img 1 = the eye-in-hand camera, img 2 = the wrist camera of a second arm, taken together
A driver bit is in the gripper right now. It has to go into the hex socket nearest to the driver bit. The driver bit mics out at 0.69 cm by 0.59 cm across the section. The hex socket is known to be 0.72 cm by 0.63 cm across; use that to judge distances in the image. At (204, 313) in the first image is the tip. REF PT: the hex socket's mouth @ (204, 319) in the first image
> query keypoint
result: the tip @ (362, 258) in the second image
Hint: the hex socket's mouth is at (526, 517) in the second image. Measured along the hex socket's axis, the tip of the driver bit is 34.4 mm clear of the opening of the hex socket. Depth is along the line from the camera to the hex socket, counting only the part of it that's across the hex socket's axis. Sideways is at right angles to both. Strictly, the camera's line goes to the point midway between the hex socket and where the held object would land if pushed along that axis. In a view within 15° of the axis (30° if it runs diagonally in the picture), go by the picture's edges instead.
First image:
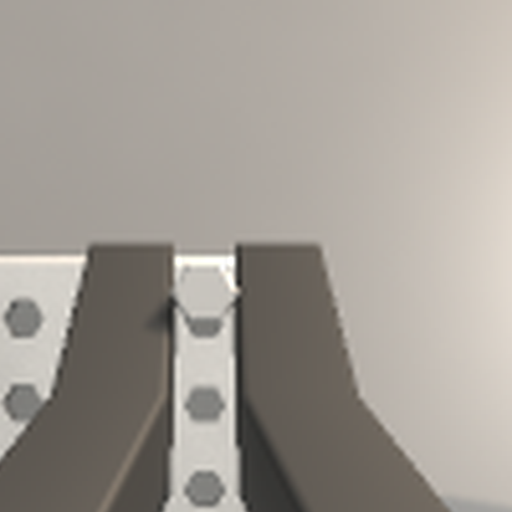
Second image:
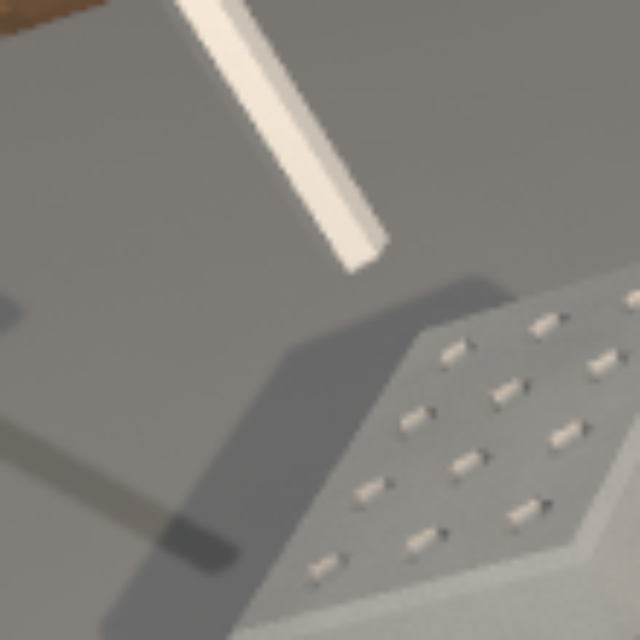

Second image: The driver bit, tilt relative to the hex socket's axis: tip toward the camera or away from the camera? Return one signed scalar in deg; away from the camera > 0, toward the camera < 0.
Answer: 0
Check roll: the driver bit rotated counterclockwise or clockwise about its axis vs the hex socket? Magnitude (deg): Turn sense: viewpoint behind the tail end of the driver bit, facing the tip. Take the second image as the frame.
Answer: Hard to tell from this view: probably between 24° clockwise and 6° counterclockwise. A closer look or another angle would help.
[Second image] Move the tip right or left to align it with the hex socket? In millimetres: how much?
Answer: 0.0 mm
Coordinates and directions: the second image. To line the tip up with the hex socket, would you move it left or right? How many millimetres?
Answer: 0.0 mm
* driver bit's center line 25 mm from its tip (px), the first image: (204, 307)
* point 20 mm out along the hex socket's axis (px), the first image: (204, 316)
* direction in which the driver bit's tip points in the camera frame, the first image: [0.00, 0.17, 0.99]
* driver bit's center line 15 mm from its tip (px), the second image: (283, 132)
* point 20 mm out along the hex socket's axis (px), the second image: (433, 371)
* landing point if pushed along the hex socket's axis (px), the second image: (526, 517)
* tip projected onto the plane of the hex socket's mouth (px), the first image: (204, 319)
